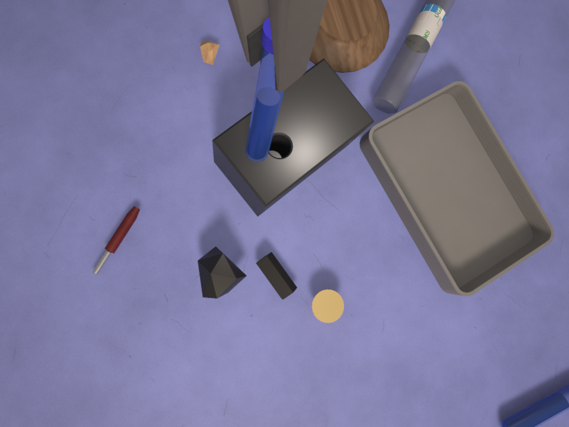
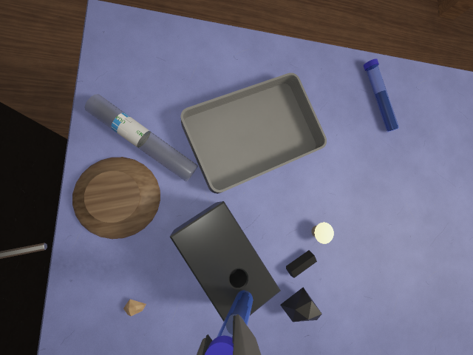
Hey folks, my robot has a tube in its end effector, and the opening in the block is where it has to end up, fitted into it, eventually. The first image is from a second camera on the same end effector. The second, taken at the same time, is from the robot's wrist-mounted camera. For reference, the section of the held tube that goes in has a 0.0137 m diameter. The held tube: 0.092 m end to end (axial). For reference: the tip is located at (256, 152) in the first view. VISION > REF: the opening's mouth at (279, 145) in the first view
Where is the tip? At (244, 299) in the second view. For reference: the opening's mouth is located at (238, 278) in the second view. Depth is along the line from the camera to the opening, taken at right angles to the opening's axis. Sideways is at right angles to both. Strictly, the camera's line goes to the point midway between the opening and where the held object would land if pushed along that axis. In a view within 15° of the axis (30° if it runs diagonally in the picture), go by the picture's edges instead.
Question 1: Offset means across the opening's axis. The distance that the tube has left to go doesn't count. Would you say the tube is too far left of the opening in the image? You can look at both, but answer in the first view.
Yes

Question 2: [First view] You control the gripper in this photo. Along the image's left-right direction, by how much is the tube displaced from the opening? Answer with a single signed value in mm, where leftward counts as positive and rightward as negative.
+11.1 mm

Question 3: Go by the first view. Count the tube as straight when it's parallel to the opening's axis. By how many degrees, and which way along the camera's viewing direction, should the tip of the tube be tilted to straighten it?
19° away from the camera

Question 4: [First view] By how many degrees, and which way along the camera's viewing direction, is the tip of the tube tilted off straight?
19° toward the camera

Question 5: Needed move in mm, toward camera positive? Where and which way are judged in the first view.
-10.6 mm

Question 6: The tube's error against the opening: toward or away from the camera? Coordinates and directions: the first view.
Toward

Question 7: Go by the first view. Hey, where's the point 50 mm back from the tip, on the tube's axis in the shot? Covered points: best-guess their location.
(268, 97)

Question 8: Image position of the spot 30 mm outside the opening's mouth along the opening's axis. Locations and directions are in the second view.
(247, 291)

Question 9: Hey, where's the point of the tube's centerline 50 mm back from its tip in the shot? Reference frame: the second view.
(235, 324)

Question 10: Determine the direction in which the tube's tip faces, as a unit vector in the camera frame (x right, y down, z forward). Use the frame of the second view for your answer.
[0.14, 0.19, 0.97]

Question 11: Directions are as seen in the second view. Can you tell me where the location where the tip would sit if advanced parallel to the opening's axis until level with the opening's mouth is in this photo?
(243, 297)

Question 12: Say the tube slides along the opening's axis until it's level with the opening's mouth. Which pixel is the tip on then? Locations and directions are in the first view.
(256, 154)
